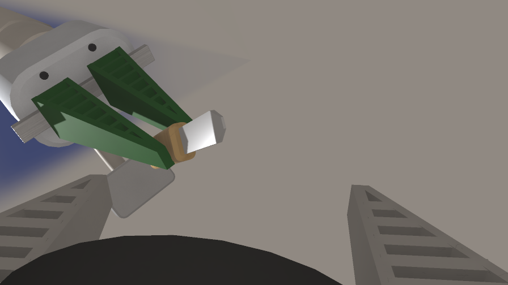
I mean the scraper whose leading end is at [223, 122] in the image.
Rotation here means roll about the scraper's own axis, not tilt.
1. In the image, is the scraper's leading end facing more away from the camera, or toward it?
toward

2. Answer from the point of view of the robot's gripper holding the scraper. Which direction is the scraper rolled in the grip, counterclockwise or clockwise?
counterclockwise

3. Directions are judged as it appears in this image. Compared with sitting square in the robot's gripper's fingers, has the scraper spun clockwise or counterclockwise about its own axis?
clockwise

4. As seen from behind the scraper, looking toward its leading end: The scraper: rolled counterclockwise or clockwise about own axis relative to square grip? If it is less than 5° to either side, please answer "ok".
counterclockwise

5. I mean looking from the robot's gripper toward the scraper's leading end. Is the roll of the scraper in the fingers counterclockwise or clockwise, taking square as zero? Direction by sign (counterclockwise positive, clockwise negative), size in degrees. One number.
+23
